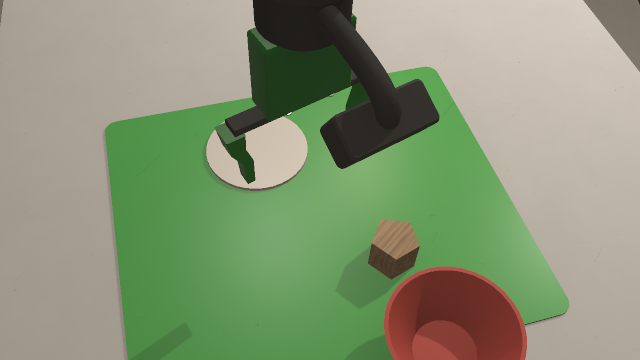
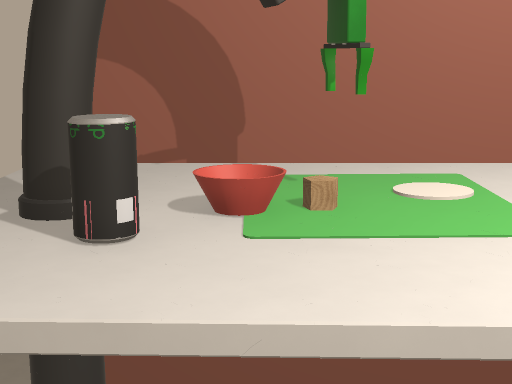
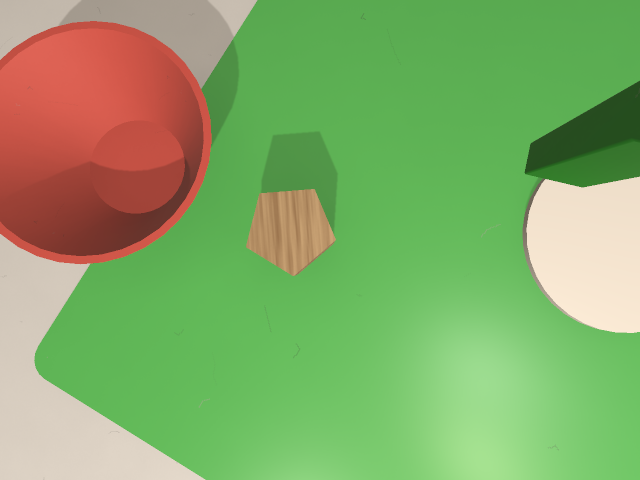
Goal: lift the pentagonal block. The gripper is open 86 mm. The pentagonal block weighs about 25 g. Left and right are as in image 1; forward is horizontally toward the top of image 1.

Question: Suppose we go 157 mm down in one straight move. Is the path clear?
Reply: No.
